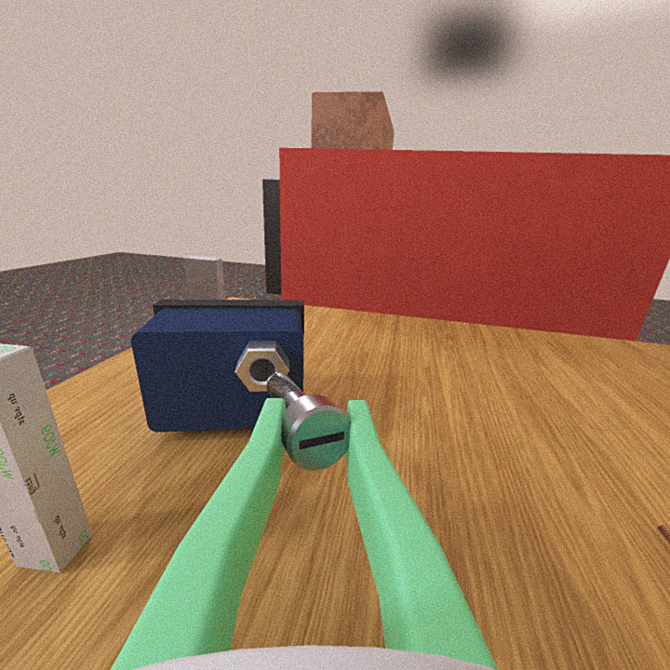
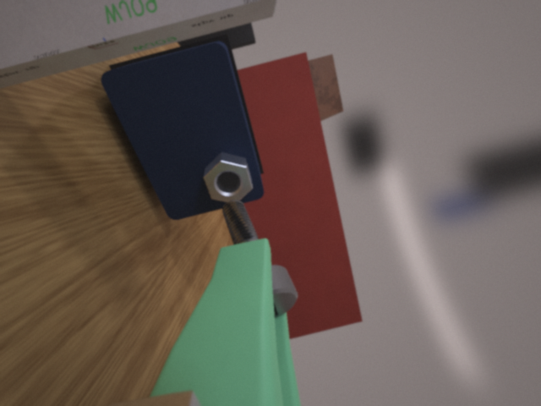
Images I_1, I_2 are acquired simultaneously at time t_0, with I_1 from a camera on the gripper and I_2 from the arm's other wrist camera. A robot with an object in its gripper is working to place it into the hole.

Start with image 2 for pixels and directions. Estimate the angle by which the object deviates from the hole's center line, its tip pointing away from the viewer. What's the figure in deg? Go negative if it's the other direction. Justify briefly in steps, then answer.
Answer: Tip at (233, 207)
20 mm back along its center line: (243, 235)
If it were straight, that would be at (233, 230)
The difference has a component of 6.9 px away from the viewer
At about 1.73 px/mm, that's 6.9 / 1.73 = 4.0 mm
Its back end leans asin(4.0 / 20) = 12° that way, so its tip points toward the viewer
Final answer: -12
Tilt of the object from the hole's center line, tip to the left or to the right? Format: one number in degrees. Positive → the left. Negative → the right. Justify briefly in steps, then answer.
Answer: Tip at (233, 207)
20 mm back along its center line: (243, 235)
If it were straight, that would be at (233, 230)
The difference has a component of 11.0 px to the right
At about 2.15 px/mm, that's 11.0 / 2.15 = 5.1 mm
Its back end leans asin(5.1 / 20) = 15° that way, so its tip points to the left
Final answer: +15
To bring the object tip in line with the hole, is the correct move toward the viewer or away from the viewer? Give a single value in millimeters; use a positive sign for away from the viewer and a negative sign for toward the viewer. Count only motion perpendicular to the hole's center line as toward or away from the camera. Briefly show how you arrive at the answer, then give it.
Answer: Image 2: tip at (233, 207), hole at (228, 183)
Image 1: tip at (278, 383), hole at (262, 371)
Let g be the gap along the axis, d the offset away from image 2's camera, and s the offset to the right in image 2
s ≈ 2.4 mm
In image 2 it looks 12.6 mm out along the axis: 0.45 g + 0.89 d - 0.02 s = 12.6
In image 1 it looks 8.1 mm across the axis (right is positive): 0.99 d + 0.14 s = 8.1
Solving: g = 12.6 mm, d = 7.8 mm
Final answer: -7.8
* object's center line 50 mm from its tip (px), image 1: (313, 429)
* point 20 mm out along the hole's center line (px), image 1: (259, 392)
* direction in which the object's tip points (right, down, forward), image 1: [-0.40, -0.18, 0.90]
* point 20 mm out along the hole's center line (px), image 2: (228, 201)
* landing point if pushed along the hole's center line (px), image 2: (232, 196)
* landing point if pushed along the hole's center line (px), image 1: (278, 371)
